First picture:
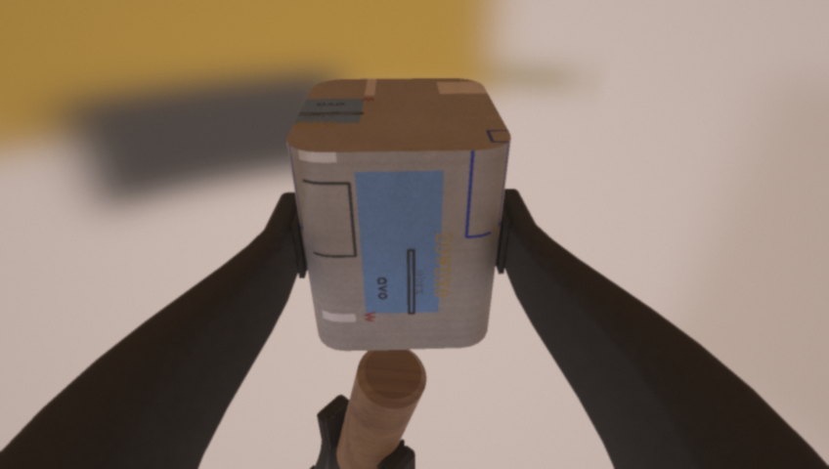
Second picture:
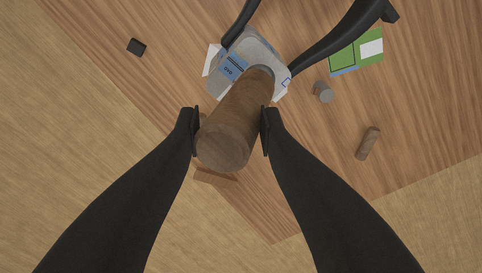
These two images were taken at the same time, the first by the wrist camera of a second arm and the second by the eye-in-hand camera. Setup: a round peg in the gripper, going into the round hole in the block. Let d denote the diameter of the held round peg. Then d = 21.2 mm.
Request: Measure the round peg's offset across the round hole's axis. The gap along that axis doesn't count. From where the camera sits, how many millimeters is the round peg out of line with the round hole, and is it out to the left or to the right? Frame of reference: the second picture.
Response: 2 mm, to the left

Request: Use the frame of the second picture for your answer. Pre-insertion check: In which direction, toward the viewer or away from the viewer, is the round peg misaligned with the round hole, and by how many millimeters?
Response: Toward the viewer, 7 mm

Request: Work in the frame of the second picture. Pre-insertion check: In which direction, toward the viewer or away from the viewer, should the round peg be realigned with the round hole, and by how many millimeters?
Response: Away from the viewer, 7 mm

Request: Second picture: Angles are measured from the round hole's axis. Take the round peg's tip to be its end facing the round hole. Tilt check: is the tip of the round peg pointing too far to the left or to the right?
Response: right
